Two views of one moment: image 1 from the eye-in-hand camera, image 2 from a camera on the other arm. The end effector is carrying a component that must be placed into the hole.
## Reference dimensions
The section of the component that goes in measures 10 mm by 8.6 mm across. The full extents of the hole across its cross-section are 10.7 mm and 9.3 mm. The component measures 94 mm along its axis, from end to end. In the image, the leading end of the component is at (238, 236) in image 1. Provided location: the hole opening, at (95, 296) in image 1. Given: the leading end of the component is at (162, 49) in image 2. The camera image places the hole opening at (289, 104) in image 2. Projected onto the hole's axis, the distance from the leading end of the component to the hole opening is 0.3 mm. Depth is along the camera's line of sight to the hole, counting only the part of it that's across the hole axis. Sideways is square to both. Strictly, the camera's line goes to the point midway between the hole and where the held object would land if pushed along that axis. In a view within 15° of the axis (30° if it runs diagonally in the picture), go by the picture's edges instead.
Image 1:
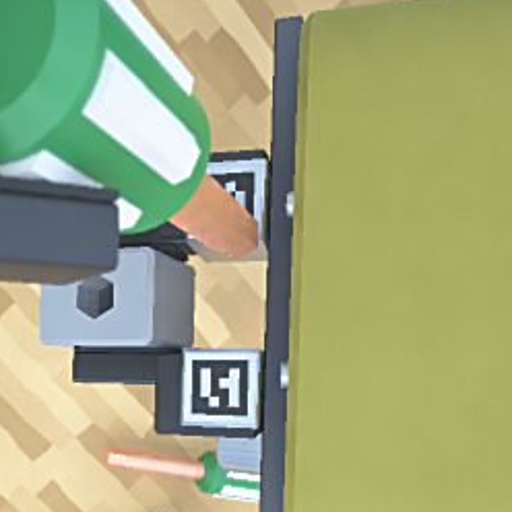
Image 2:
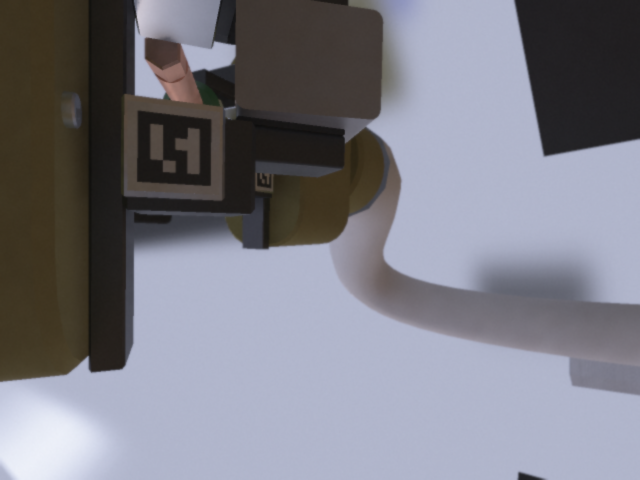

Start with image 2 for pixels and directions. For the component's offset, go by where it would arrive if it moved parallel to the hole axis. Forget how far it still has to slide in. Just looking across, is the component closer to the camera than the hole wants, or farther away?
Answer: farther away
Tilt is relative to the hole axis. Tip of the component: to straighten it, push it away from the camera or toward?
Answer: Away
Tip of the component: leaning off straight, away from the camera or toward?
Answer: Toward
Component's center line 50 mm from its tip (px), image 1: (148, 165)
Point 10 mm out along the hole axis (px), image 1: (74, 291)
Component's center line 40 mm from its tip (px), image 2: (185, 97)
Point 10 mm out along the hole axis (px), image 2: (285, 115)
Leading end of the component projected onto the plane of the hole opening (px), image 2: (161, 48)
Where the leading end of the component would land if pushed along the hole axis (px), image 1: (238, 237)
